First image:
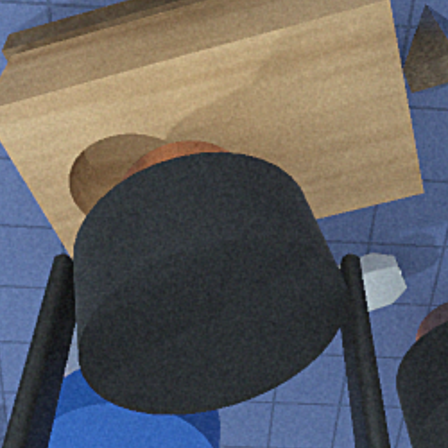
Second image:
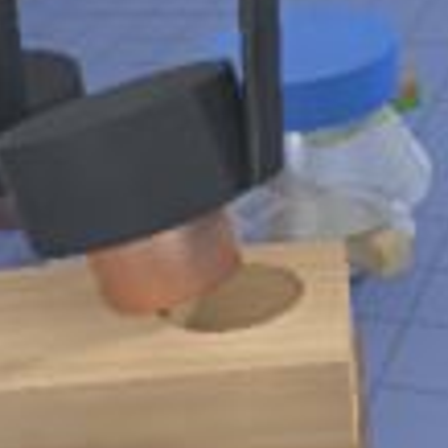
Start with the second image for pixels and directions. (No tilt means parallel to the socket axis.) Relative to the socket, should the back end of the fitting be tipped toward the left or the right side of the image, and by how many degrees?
Toward the right side, 9 degrees

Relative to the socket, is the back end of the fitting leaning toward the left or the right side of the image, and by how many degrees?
Toward the left side, 9 degrees

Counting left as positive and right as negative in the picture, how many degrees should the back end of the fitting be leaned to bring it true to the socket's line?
-9°

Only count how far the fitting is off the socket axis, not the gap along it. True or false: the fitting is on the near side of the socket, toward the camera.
False

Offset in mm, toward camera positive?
-3.9 mm

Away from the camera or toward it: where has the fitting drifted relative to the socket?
Away from it

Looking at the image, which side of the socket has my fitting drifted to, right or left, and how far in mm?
Left, 11.2 mm

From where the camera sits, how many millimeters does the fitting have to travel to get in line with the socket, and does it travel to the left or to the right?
11.2 mm, to the right

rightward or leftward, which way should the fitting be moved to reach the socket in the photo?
rightward

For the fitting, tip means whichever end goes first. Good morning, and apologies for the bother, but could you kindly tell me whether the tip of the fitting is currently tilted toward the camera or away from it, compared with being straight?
Toward
